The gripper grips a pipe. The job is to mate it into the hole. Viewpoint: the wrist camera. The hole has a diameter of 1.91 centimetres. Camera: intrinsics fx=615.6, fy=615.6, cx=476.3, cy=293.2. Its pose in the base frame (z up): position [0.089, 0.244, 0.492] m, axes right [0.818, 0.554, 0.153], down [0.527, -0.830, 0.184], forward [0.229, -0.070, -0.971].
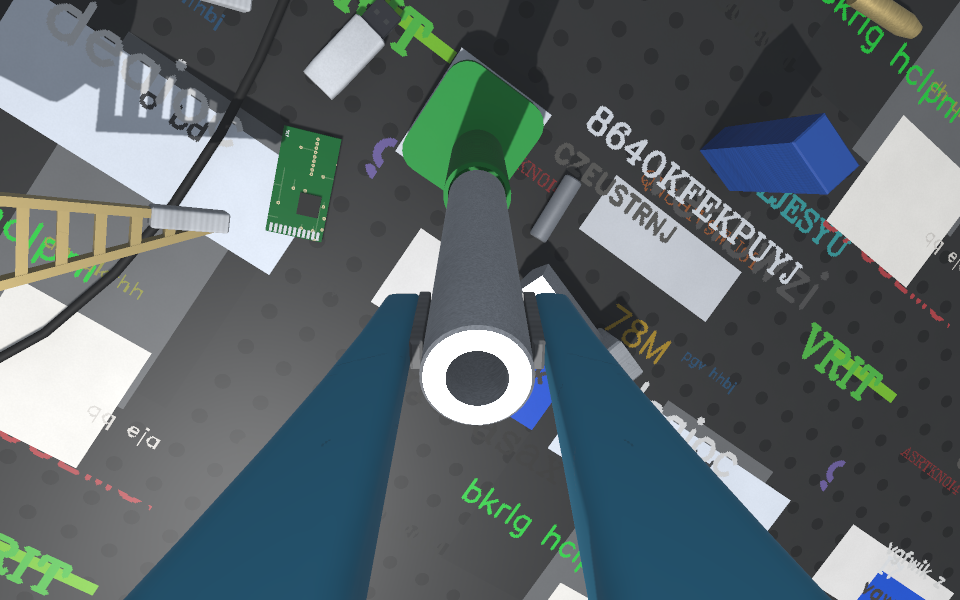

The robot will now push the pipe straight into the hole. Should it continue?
Yes. It's lined up and straight, so slide it straight in.

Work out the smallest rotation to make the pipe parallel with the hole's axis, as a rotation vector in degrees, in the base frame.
[0, 0, 0]

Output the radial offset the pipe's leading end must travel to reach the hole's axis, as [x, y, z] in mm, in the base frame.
[0.1, 0.0, 0.0]

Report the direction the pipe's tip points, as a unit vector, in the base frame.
[0.00, 0.27, -0.96]
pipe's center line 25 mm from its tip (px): [477, 221]
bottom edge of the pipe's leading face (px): [477, 225]

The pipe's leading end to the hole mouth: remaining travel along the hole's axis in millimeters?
Hard to tell when looking along the axis: probably 0 to 19 mm. A side view would settle it.
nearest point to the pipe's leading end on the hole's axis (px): [477, 198]
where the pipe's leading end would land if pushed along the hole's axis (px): [477, 195]
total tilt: 0.0 degrees
